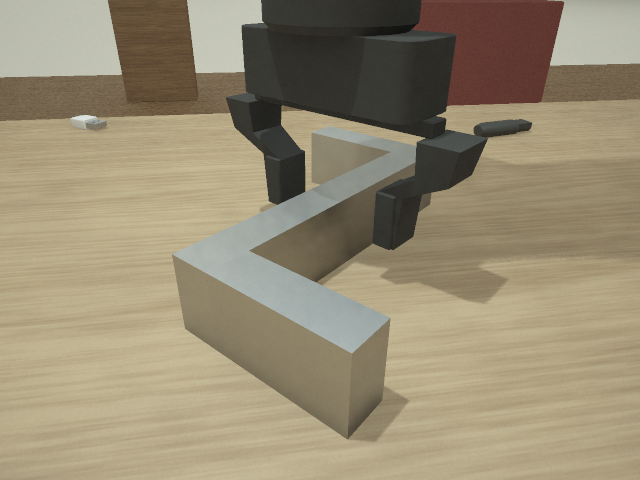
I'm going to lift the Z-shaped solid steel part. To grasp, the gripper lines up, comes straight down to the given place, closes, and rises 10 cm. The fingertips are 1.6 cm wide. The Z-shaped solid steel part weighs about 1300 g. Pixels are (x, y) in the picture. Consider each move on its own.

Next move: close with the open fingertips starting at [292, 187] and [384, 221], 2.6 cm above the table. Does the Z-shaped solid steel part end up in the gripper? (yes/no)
yes

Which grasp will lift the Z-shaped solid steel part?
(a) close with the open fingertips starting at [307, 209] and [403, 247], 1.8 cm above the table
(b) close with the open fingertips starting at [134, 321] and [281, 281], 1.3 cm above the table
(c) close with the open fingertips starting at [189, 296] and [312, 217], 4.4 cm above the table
(a)

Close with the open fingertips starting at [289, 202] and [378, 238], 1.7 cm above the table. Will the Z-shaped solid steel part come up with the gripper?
Yes

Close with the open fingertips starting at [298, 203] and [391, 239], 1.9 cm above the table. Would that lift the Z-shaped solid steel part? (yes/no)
yes

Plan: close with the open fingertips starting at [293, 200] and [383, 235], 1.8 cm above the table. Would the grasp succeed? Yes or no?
Yes

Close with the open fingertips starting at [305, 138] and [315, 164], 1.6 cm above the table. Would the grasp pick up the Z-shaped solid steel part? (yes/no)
no

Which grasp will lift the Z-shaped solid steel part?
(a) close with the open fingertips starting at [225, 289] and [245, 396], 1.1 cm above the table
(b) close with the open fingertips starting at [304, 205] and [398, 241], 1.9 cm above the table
(b)
